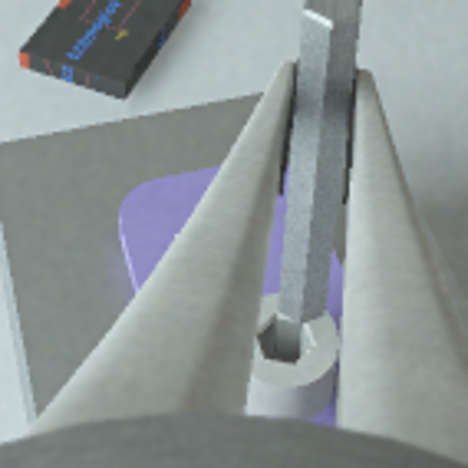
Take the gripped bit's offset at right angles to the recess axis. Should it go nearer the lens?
Yes
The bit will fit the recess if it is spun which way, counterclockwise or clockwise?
counterclockwise
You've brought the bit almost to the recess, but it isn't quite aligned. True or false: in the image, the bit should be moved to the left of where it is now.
True
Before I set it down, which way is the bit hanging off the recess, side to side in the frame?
Right
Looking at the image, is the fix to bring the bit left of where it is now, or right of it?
The fix is to bring it left.
